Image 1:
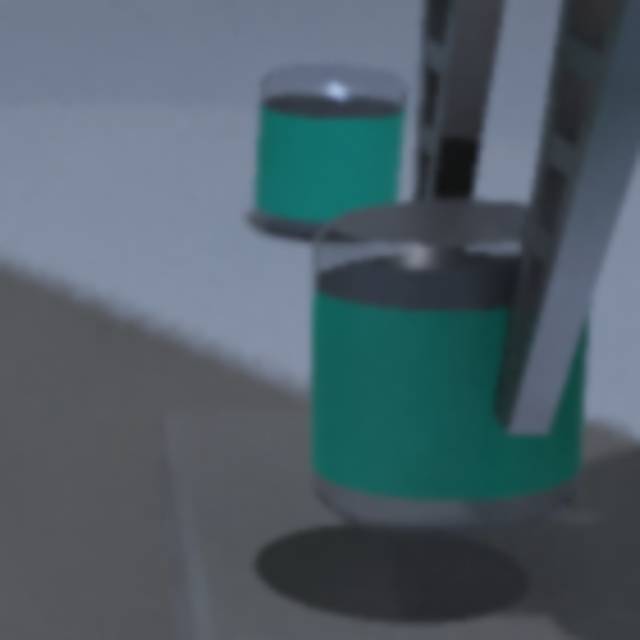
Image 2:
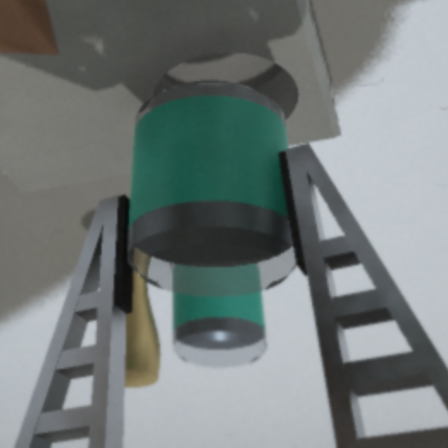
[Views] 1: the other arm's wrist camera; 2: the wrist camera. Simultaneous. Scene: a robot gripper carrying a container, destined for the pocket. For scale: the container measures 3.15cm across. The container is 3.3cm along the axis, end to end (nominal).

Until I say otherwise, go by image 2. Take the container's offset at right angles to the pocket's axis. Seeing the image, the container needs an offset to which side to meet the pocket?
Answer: The right

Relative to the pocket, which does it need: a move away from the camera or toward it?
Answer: away

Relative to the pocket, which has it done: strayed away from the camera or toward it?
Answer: toward

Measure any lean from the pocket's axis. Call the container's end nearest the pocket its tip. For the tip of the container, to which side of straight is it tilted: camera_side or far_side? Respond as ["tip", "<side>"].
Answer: ["tip", "camera_side"]
